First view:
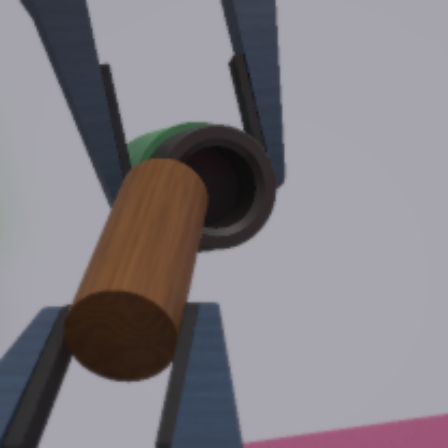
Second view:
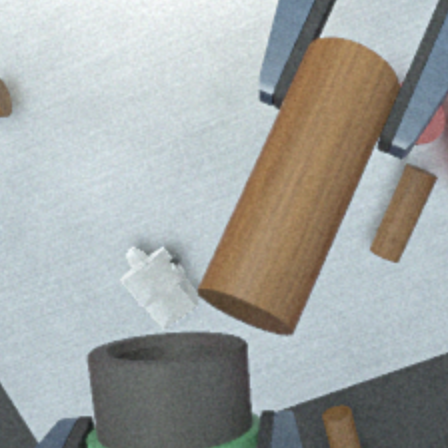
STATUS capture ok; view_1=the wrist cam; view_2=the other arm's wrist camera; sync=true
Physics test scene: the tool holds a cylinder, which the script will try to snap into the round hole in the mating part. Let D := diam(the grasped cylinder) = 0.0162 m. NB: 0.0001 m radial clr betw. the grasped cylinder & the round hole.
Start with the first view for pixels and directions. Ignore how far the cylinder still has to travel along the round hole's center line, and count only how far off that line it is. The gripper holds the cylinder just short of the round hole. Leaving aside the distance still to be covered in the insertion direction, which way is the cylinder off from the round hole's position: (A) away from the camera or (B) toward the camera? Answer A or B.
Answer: B
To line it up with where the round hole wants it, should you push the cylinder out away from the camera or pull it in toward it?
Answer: Push out
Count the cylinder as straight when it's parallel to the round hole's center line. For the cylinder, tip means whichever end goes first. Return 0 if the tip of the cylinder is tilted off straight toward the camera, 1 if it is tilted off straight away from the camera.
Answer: 1
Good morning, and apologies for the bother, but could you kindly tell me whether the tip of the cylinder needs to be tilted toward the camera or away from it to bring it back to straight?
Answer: Toward
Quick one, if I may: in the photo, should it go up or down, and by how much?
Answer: Up, 2.2 mm
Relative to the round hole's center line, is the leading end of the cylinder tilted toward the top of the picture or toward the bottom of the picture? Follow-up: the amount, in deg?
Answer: Up, 27°
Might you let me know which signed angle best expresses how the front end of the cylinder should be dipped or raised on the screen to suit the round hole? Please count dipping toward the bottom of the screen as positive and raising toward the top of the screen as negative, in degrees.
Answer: +27°
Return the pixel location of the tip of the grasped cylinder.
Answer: (164, 198)
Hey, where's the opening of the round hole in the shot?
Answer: (219, 187)
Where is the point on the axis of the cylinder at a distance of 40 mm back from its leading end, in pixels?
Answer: (125, 323)
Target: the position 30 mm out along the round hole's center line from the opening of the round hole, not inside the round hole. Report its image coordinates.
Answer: (275, 187)
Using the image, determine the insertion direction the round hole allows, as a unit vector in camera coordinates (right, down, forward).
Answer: [-0.36, -0.10, 0.93]
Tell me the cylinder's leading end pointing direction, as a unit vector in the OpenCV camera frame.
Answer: [0.04, -0.54, 0.84]
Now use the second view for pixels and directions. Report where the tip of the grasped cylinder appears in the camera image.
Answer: (245, 312)
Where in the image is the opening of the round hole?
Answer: (168, 346)
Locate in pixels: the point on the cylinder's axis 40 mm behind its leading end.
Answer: (344, 90)
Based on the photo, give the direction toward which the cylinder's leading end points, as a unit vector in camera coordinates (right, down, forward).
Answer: [-0.39, 0.91, -0.14]
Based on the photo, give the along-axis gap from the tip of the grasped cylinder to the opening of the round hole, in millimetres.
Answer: 4.7 mm
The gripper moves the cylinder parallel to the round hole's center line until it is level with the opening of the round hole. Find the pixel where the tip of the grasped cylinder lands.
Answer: (247, 343)
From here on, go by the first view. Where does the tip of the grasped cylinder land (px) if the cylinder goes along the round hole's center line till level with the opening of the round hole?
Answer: (158, 197)
